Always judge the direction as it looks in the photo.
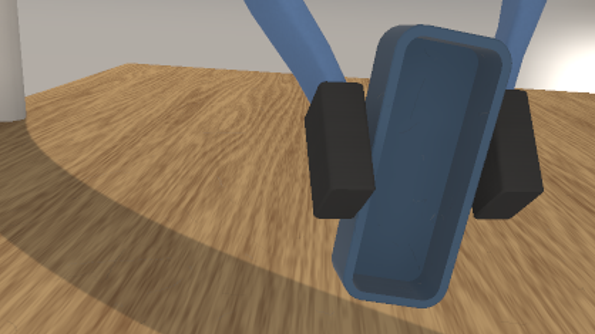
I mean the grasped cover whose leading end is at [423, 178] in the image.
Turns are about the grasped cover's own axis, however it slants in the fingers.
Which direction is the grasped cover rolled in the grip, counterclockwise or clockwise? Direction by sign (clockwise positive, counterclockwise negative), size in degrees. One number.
7
